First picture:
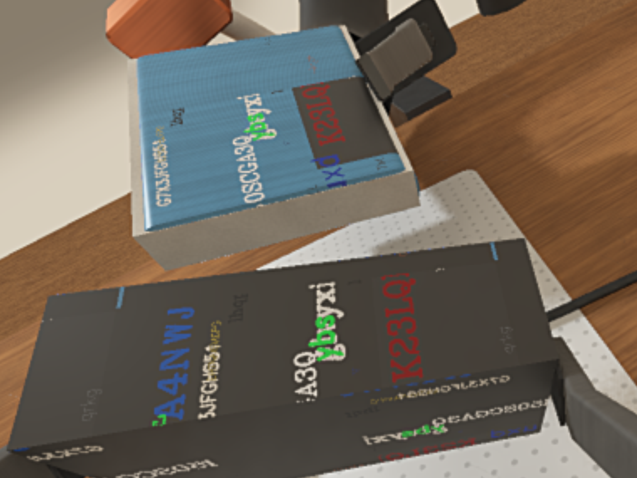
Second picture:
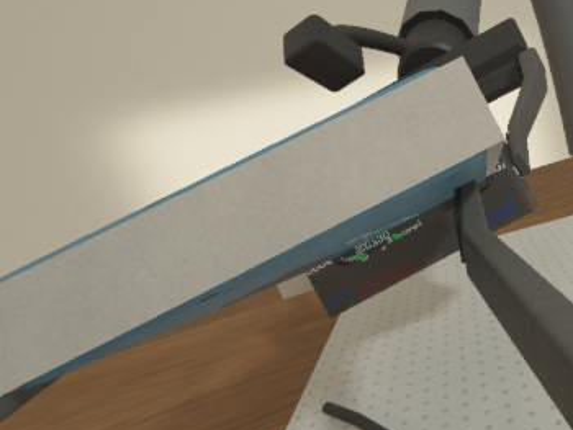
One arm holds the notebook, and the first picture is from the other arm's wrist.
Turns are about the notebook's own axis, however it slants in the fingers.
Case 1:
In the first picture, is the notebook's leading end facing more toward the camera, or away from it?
toward
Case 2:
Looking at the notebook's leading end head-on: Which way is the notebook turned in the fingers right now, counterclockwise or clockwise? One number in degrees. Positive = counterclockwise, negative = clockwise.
-20.5
